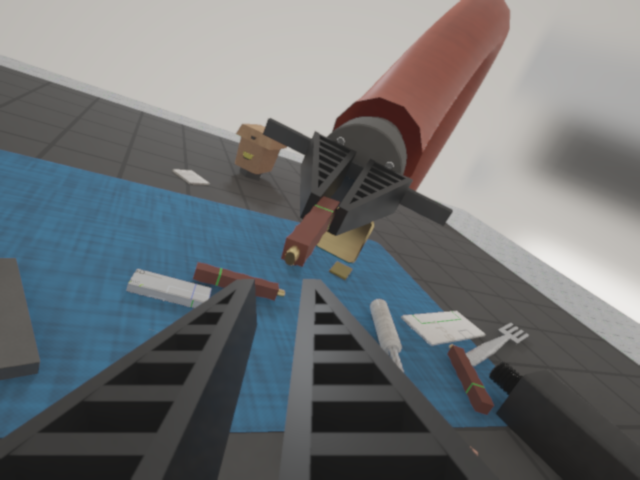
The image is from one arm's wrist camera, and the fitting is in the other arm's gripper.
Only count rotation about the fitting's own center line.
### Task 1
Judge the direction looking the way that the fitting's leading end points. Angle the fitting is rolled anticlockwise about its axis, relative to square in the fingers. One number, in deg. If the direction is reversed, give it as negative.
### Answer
-8.1

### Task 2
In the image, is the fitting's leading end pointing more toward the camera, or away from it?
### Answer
toward

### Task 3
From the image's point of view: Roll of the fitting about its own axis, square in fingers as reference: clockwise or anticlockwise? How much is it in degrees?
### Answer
anticlockwise, 8.1 degrees
